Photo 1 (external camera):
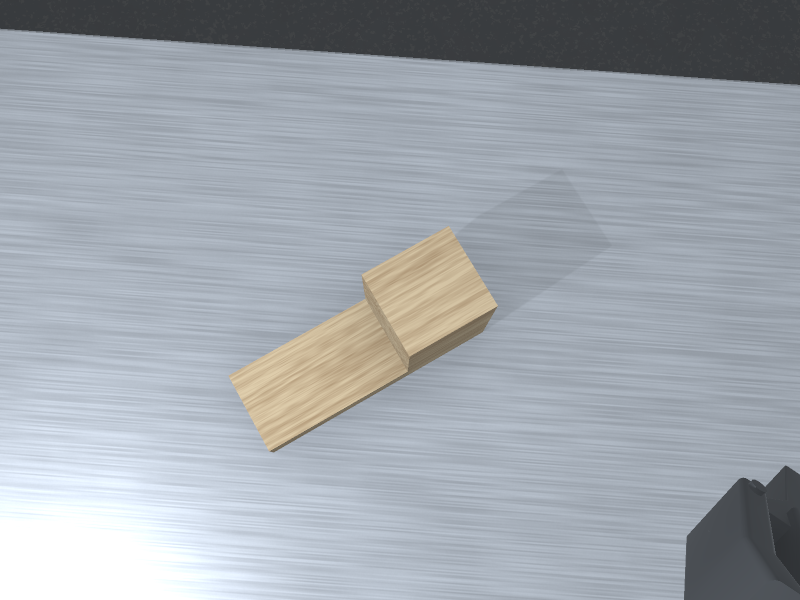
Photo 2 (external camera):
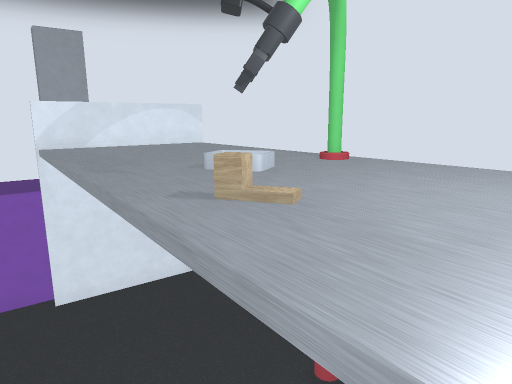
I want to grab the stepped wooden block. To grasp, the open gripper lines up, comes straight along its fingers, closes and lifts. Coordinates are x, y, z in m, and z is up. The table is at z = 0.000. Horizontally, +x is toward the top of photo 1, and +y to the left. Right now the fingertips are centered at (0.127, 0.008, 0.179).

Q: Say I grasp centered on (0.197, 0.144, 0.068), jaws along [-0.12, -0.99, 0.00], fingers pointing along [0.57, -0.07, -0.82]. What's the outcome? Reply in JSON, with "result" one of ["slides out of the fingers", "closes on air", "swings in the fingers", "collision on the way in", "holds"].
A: {"result": "closes on air"}
